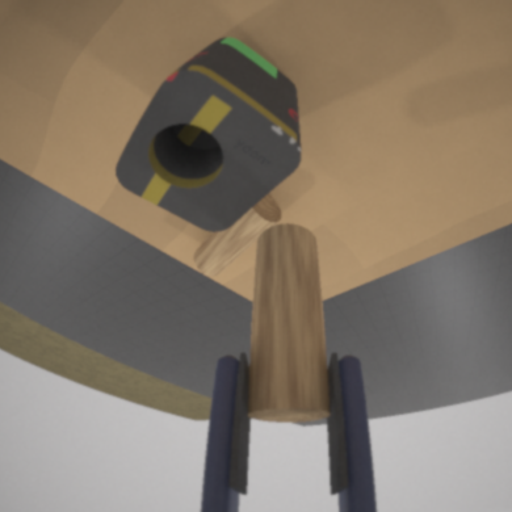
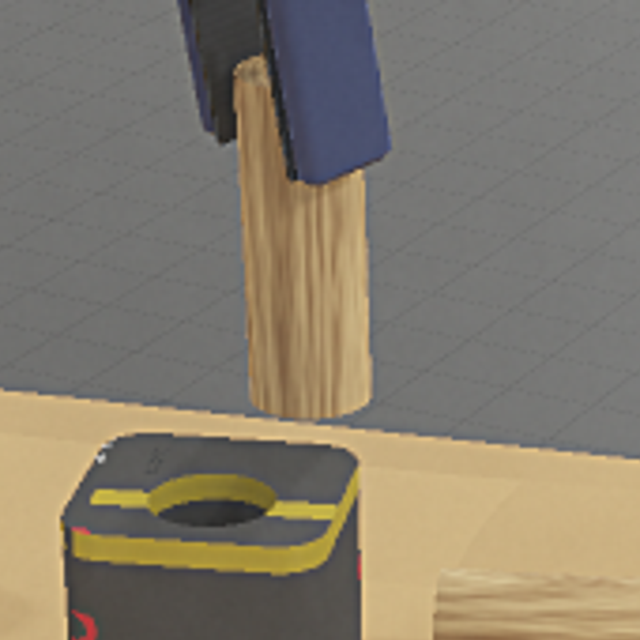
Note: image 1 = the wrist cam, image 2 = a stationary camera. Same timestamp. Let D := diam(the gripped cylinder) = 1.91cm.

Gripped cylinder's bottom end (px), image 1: [286, 245]
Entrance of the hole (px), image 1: [185, 157]
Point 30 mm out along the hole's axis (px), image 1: [147, 246]
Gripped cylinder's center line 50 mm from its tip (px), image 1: [288, 406]
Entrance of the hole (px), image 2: [211, 500]
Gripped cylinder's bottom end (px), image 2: [310, 396]
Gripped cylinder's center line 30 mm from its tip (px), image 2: [303, 212]
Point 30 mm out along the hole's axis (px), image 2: [203, 309]
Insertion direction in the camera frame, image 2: [-0.01, 0.84, 0.54]
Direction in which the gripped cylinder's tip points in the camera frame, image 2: [0.00, 0.84, 0.54]
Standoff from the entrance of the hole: 0.3 mm
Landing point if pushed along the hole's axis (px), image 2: [310, 397]
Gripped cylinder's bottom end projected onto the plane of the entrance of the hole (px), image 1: [286, 244]
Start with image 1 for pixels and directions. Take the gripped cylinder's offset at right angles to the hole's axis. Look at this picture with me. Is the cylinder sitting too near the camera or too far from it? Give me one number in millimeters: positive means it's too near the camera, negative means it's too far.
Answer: -26.7 mm
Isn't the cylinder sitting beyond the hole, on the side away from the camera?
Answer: Yes
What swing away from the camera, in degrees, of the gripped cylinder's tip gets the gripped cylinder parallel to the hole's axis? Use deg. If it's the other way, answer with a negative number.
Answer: -1
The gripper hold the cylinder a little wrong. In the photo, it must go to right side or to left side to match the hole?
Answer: Left side
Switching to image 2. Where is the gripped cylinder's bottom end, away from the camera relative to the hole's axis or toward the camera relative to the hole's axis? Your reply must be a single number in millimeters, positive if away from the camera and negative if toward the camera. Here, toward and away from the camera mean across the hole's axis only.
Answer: 38.7
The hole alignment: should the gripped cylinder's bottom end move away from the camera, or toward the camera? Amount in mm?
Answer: Toward, 38.7 mm
